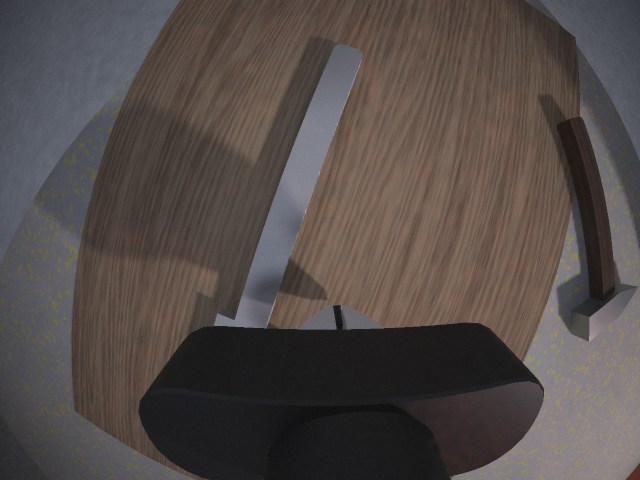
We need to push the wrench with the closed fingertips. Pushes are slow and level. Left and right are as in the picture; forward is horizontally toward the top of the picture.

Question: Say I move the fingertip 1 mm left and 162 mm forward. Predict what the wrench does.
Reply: It slides, and turns counterclockwise by about 10° (seen from above).
